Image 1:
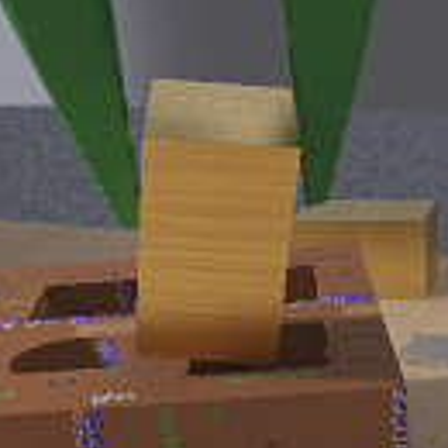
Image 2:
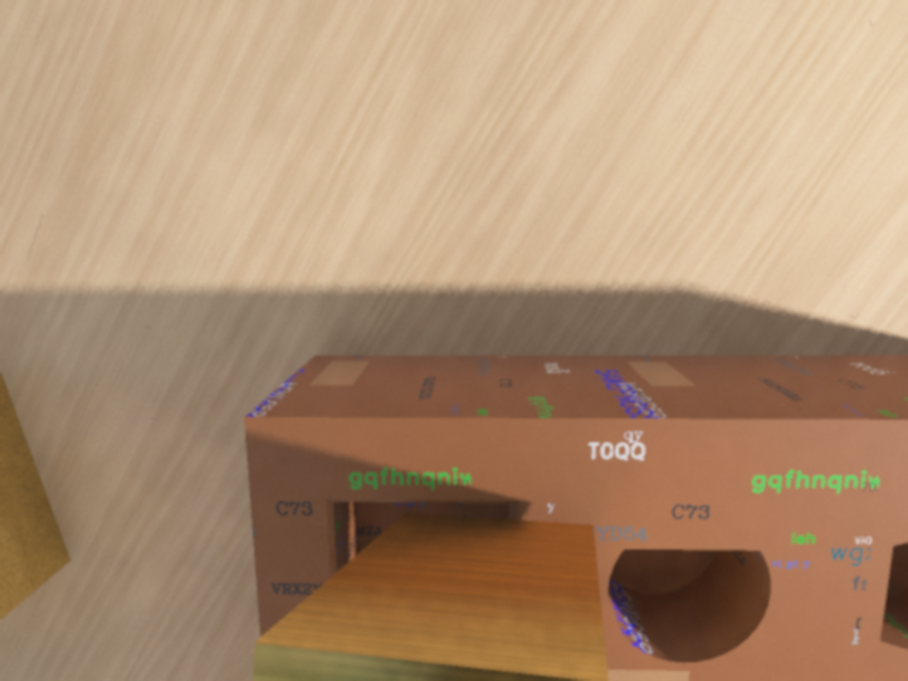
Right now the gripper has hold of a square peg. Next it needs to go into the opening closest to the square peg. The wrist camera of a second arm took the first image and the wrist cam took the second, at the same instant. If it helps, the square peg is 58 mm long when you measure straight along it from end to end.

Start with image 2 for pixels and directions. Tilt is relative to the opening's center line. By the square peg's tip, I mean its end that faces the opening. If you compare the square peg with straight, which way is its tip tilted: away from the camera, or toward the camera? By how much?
Away from the camera, 13 degrees
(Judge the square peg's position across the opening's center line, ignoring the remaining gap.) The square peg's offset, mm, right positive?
13.7 mm
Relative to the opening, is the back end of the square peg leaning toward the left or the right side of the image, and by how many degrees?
Toward the left side, 10 degrees
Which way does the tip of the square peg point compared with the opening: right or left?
Right
